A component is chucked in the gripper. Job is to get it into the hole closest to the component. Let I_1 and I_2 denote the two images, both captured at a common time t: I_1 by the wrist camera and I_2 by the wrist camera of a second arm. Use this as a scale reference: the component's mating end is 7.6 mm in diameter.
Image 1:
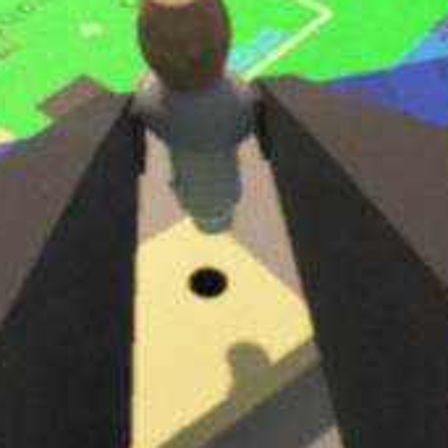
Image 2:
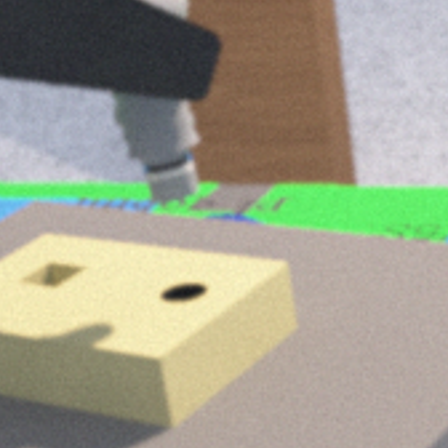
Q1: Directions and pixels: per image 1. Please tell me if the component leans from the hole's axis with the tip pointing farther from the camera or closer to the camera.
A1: farther

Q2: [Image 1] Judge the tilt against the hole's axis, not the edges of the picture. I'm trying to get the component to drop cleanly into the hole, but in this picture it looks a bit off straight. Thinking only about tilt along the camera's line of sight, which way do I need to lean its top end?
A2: Away from the camera

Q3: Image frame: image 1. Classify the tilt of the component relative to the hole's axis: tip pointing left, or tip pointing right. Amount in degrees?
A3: right, 7°

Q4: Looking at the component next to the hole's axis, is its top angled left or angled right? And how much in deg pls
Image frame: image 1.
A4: left, 7°

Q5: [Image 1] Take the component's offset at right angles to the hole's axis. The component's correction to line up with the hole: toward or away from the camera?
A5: Toward

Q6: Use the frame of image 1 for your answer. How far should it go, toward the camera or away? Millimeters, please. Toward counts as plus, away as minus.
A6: +1 mm

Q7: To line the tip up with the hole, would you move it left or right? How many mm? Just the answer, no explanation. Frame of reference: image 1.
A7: left, 1 mm

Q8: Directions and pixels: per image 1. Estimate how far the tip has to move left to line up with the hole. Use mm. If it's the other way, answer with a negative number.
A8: +1

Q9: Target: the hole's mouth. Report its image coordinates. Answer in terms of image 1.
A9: (207, 282)

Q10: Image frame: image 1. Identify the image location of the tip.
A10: (213, 219)

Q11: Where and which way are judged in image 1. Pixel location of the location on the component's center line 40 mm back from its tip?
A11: (186, 44)

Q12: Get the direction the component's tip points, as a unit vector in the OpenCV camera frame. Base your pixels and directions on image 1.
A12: [0.10, 0.69, 0.72]

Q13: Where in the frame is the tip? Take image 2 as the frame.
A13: (175, 196)

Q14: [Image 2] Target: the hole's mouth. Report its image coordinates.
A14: (183, 292)

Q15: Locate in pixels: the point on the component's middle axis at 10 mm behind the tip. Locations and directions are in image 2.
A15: (159, 133)

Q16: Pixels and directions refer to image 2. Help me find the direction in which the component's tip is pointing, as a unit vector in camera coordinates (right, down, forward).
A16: [0.24, 0.92, 0.31]

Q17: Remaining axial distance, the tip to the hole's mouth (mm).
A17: 16 mm

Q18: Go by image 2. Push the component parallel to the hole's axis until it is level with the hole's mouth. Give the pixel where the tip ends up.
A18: (192, 292)

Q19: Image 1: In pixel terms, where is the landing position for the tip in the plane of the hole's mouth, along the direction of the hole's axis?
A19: (211, 277)
